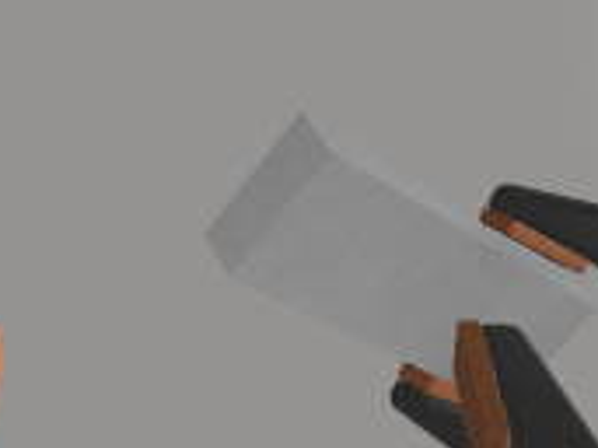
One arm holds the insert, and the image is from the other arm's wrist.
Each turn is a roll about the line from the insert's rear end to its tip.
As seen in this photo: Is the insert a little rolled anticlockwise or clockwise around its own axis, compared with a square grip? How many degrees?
18 degrees clockwise
